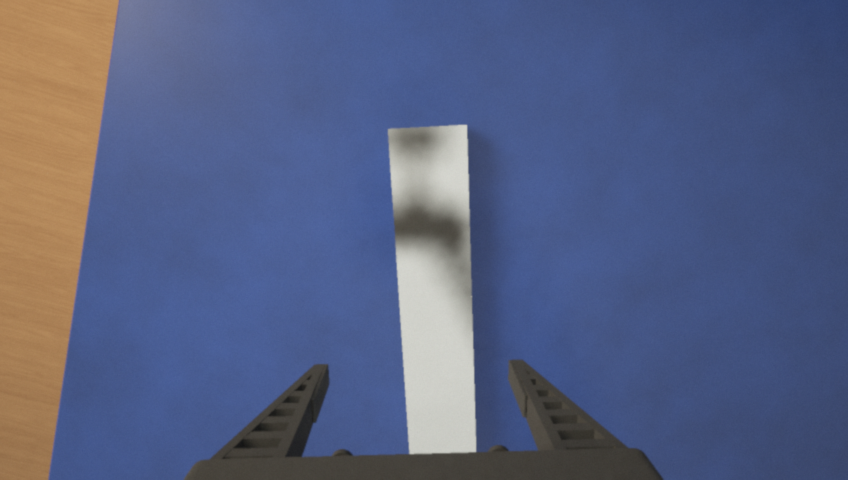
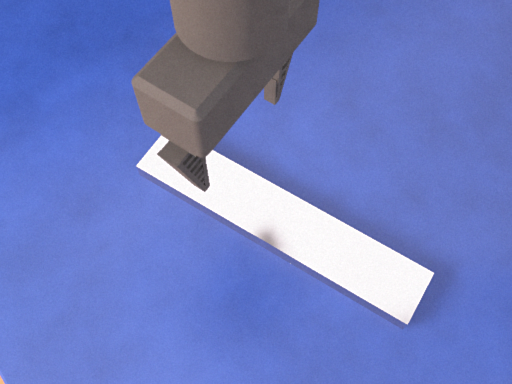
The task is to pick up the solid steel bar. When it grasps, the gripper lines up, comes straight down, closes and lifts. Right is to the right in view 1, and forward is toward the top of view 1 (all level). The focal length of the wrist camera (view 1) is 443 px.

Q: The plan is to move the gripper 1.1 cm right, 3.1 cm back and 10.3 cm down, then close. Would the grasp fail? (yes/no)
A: no

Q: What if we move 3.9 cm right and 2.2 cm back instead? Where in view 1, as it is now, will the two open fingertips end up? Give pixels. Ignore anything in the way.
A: (437, 427) and (609, 422)

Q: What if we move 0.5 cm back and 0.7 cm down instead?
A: (333, 377) and (503, 373)

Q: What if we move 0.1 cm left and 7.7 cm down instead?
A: (355, 298) and (477, 296)

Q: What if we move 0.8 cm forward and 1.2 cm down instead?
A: (334, 338) and (502, 334)

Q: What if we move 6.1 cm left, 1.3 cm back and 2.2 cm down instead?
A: (192, 377) and (349, 373)

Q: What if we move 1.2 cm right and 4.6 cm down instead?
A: (374, 322) and (513, 319)
